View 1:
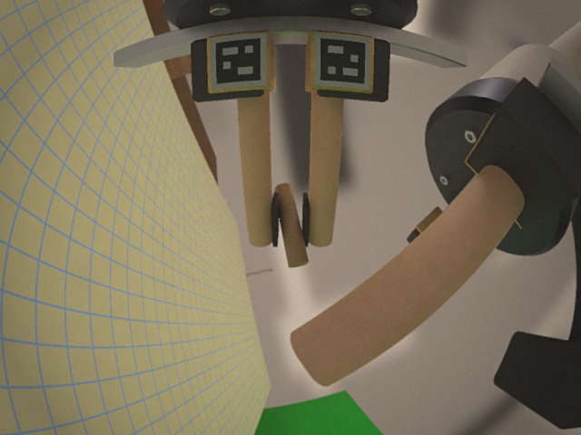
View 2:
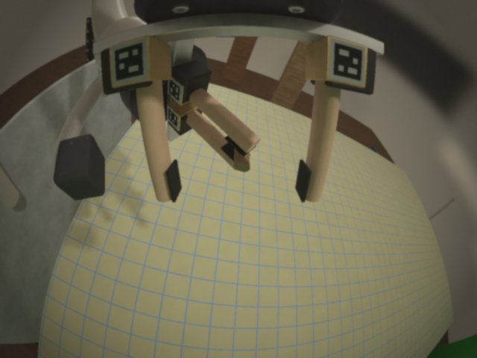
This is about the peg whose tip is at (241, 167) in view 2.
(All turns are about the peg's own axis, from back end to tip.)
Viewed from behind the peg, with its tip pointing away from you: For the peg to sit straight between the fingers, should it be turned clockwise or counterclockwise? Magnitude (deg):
10.1 deg clockwise

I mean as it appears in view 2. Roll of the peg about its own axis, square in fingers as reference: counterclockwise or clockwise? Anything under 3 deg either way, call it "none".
Clockwise

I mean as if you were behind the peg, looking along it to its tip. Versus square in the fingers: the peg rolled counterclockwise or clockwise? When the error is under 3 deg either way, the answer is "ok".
Counterclockwise
